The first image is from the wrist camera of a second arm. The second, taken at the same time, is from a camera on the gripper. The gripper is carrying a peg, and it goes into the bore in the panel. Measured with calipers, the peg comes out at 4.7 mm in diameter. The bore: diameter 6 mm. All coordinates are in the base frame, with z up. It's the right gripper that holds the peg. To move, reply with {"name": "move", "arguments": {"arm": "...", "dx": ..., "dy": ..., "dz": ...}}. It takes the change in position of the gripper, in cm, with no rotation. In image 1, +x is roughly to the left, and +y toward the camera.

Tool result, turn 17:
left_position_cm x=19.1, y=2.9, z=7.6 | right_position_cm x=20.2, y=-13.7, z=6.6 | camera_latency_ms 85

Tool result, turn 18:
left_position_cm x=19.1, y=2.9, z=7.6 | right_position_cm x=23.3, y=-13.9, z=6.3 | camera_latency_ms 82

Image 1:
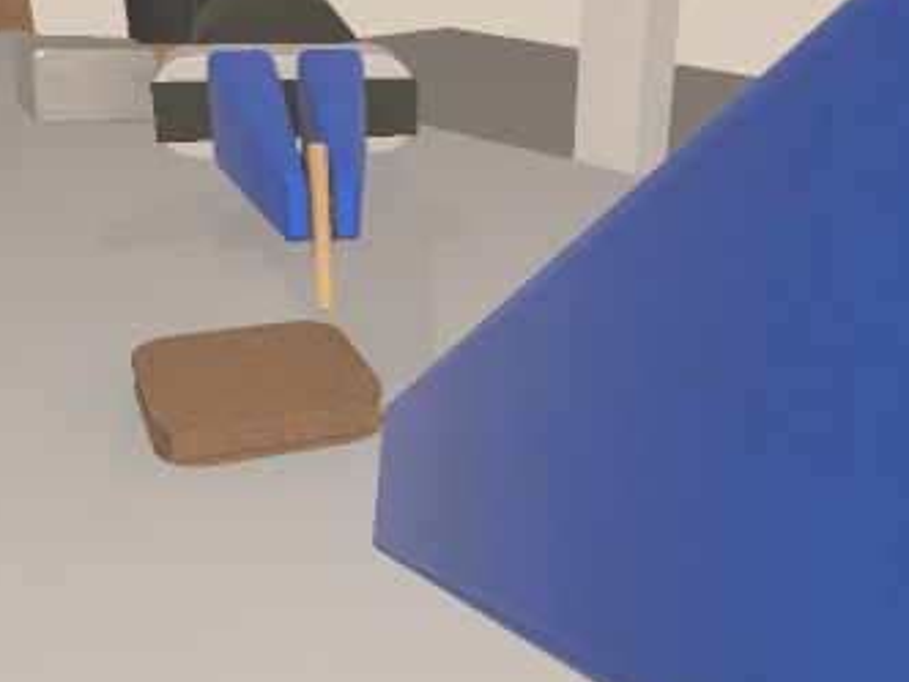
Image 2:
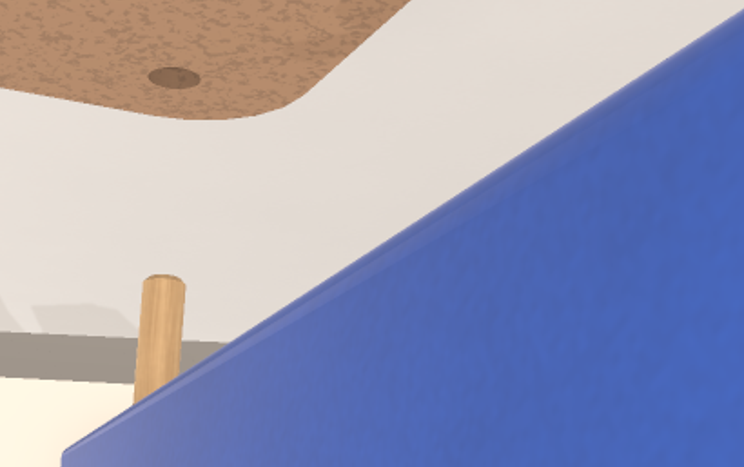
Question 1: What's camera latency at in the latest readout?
82 ms
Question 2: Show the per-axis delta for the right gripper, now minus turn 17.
x=3.1, y=-0.2, z=-0.3
